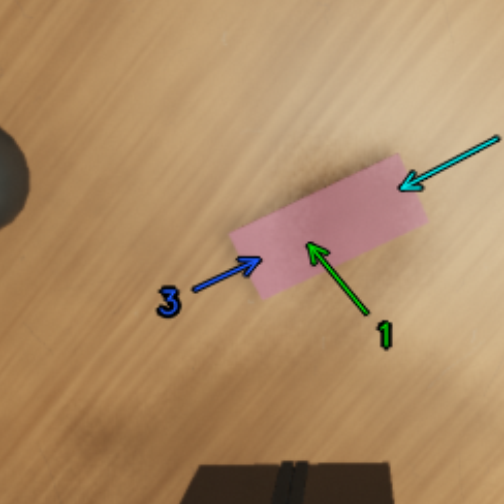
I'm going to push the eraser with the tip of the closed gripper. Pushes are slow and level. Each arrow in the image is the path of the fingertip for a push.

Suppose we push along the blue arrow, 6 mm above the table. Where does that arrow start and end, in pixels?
From (194, 289) to (257, 259)

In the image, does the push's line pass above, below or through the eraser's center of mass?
Through it

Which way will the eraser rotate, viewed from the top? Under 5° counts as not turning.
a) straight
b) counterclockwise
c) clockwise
a
